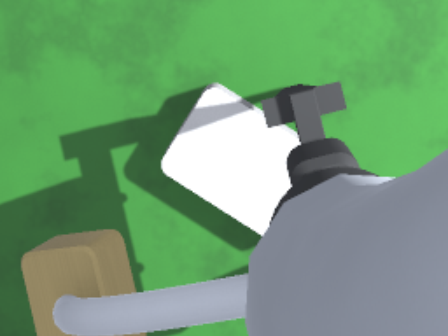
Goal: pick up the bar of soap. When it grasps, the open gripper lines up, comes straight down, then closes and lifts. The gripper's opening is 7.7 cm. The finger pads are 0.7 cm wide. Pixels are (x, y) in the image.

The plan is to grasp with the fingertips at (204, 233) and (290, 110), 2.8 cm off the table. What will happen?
The fingers miss it, and close on air.
